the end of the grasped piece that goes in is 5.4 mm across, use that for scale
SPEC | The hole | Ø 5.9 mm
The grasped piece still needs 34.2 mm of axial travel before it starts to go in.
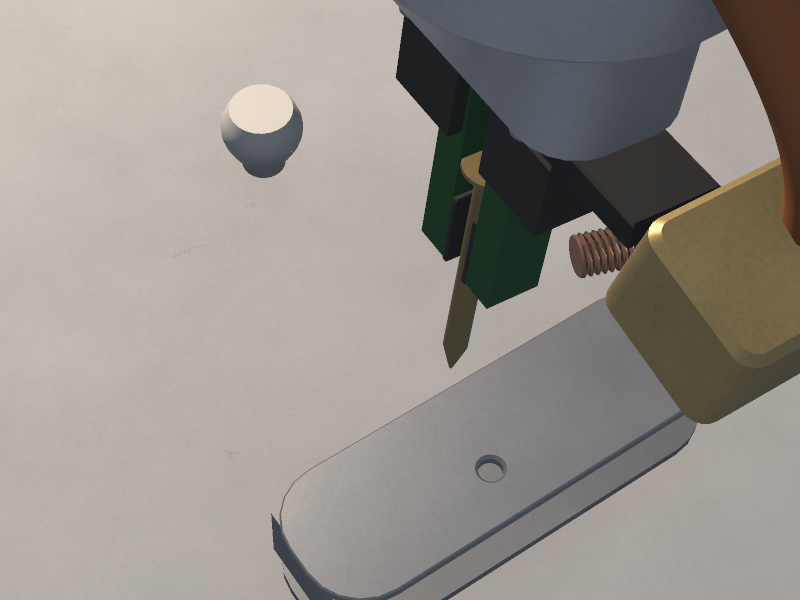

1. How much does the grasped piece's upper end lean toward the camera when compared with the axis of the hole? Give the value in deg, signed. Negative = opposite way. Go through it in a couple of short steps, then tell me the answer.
Tip at [450, 366]
20 mm back along its center line: [462, 308]
If it were straight, that would be at [455, 315]
The difference has a component of 8.8 px away from the camera
At about 4.05 px/mm, that's 8.8 / 4.05 = 2.2 mm
Its upper end leans asin(2.2 / 20) = 6° that way, so its tip points toward the camera
=> -6
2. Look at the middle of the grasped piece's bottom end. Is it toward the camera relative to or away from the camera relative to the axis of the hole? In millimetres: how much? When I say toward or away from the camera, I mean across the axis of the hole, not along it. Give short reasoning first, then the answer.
Tip at [450, 366], hole at [490, 468]
Gap along the axis ≈ 34.2 mm
Pushed straight in, it lands at [442, 444]
Its miss has a component of 17.5 px away from the camera
Scale that way ≈ 3.81 px/mm
Offset = 17.5 / 3.81 = 4.6 mm
=> away, 4.6 mm
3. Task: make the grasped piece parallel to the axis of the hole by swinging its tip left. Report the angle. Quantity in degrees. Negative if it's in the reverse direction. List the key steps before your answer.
Tip at [450, 366]
20 mm back along its center line: [462, 308]
If it were straight, that would be at [455, 315]
The difference has a component of 5.7 px right
At about 4.87 px/mm, that's 5.7 / 4.87 = 1.2 mm
Its upper end leans asin(1.2 / 20) = 3° that way, so its tip points left
=> -3
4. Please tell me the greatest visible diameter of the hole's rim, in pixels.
26 px
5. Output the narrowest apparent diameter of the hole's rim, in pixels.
23 px
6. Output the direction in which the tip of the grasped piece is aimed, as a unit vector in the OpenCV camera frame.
[-0.10, 0.63, 0.77]
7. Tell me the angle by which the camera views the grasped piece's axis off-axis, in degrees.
38 degrees
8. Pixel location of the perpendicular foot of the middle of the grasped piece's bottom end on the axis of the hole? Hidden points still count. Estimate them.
[502, 392]
